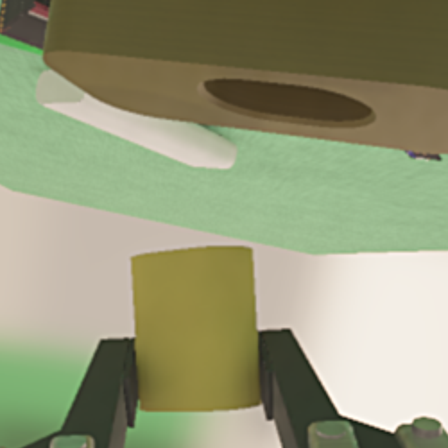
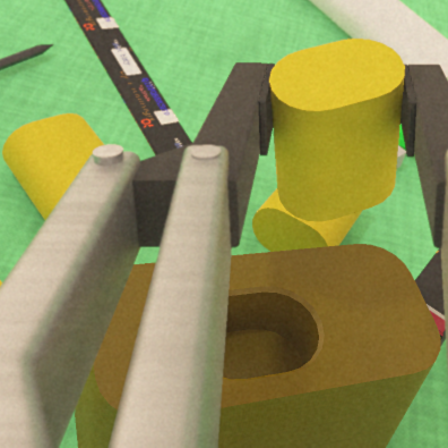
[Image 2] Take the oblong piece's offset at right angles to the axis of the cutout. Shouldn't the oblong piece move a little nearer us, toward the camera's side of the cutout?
Yes
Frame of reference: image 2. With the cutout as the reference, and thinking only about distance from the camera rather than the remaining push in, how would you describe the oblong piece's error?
Further from the camera than the target
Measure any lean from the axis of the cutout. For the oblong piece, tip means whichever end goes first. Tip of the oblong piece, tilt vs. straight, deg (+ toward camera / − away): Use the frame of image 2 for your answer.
-9°
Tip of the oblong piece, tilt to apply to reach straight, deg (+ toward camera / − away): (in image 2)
9°
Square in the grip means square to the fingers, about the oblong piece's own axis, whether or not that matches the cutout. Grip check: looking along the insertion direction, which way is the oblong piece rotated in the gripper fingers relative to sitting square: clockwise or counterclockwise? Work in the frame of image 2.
Counterclockwise
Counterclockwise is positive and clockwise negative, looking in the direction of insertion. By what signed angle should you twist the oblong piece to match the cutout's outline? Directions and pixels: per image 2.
-3°
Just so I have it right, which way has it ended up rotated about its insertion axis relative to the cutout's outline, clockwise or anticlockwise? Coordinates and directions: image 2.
Anticlockwise
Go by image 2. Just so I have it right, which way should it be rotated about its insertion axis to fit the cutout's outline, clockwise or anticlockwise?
Clockwise
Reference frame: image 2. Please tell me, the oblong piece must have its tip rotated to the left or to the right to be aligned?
To the left.
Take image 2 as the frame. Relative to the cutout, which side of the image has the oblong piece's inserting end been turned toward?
Right
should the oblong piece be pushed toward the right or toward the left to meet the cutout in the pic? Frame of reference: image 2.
toward the left
